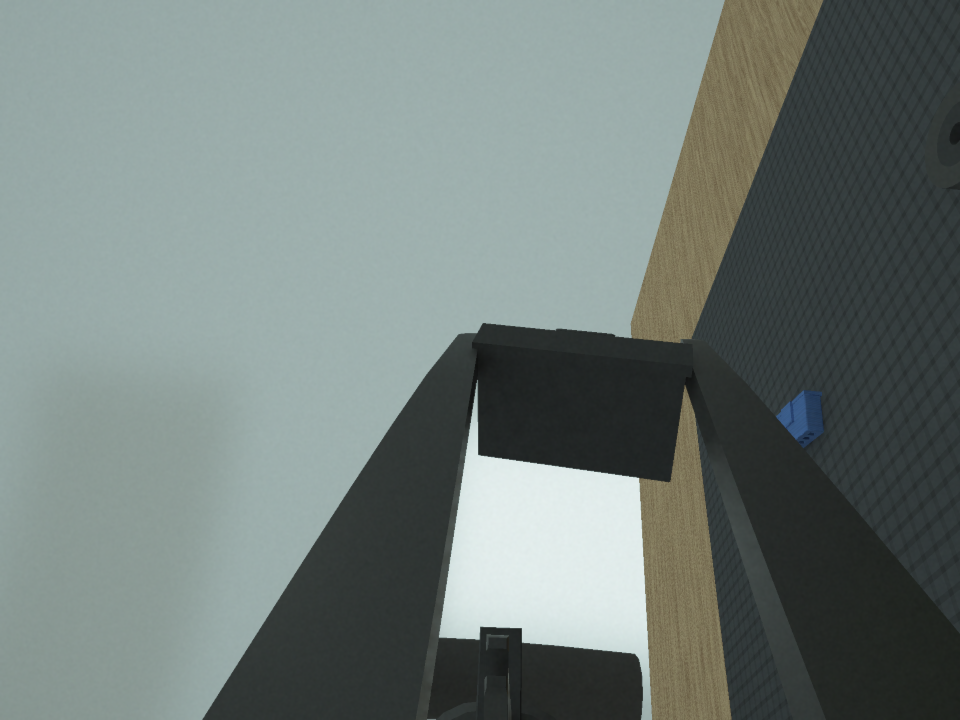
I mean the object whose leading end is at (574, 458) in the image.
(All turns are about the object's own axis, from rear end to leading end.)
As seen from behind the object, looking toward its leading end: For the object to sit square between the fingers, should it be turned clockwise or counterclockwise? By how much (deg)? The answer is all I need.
Counterclockwise, 10 degrees

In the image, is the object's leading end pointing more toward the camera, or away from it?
Away

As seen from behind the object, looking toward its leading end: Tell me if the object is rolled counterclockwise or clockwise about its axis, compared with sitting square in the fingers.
Clockwise
